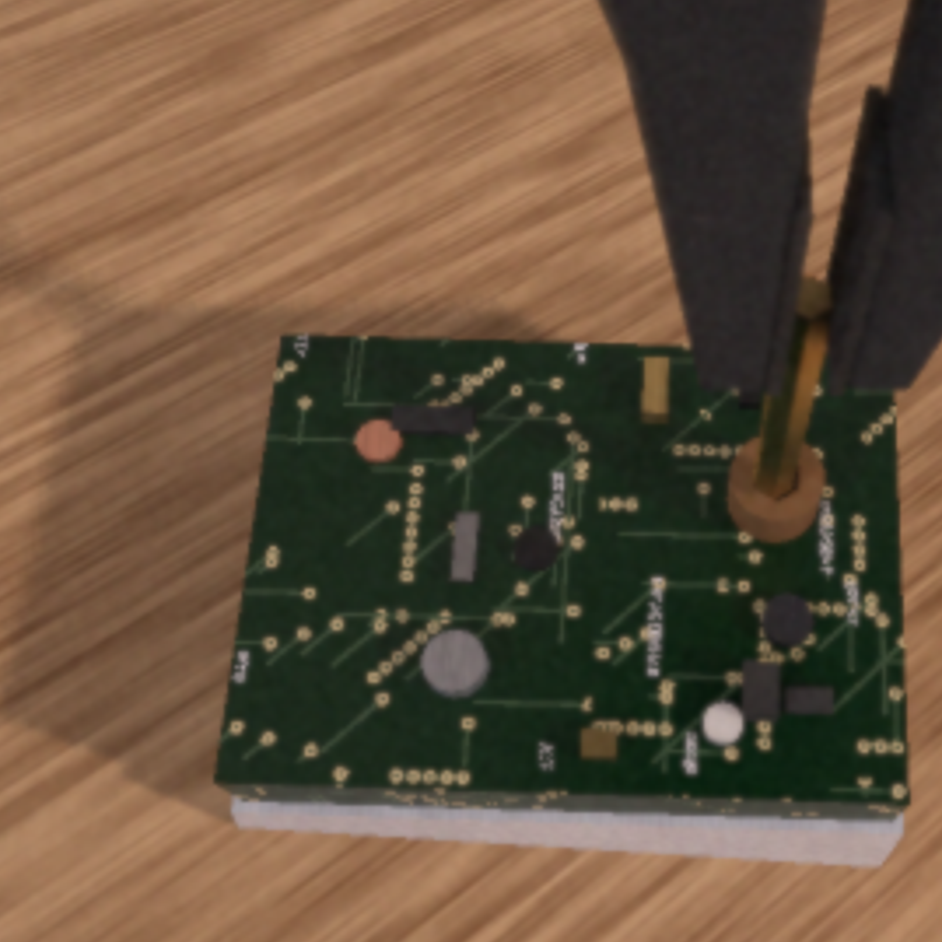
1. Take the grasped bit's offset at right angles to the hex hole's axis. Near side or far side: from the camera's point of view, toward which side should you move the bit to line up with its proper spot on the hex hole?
Far side
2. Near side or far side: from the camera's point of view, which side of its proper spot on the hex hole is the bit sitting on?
Near side
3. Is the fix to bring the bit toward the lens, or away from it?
Away from the lens, 1.2 mm.
